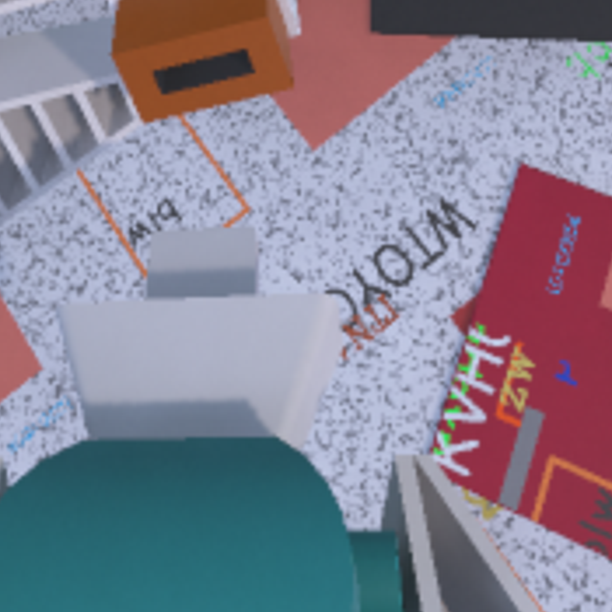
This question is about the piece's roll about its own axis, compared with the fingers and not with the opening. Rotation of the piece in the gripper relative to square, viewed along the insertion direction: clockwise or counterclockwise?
Counterclockwise

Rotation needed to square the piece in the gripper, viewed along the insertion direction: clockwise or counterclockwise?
Clockwise

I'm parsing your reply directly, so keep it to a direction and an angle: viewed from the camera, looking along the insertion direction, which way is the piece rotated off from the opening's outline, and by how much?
clockwise 9°

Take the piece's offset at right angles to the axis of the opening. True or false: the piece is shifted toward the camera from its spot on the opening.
False

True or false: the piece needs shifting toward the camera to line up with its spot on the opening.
True

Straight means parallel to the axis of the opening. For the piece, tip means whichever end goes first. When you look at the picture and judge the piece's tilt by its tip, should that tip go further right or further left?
The tip should go further left.

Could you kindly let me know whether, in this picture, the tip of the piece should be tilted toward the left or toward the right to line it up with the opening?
The tip should be tilted toward the left.

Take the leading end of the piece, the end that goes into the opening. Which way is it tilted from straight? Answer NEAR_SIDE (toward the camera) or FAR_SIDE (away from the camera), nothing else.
NEAR_SIDE

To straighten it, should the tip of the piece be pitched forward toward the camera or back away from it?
The tip should be pitched back away from the camera.

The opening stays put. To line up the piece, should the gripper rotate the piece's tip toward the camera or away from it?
Rotate the tip 5° away from the camera.
